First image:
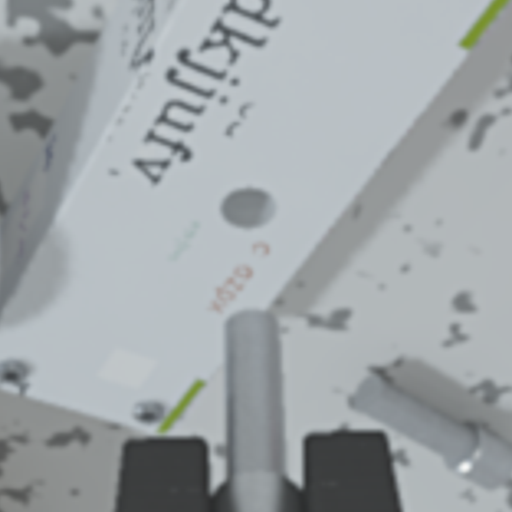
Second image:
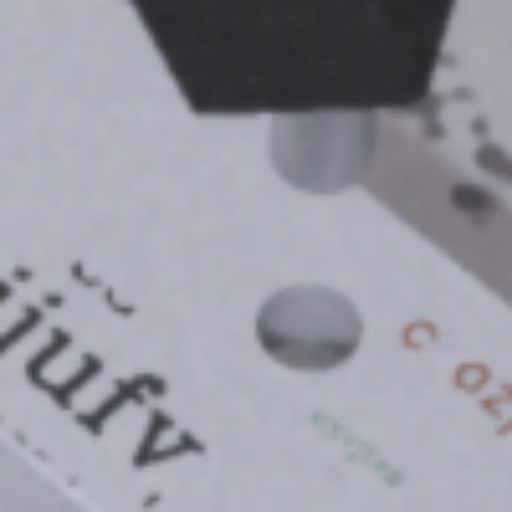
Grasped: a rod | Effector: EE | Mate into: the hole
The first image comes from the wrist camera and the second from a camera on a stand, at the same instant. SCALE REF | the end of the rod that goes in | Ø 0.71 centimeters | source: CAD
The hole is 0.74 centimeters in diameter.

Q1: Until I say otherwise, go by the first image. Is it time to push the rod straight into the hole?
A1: Yes. It's lined up and straight, so push it straight in.
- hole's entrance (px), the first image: (248, 208)
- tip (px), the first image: (251, 328)
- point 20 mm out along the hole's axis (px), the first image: (252, 325)
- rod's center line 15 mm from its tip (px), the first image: (255, 427)
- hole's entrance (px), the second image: (309, 327)
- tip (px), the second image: (321, 151)
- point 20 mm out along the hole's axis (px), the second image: (323, 154)
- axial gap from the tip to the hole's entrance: 20.5 mm
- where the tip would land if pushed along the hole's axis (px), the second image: (307, 328)
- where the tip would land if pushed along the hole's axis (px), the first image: (247, 208)
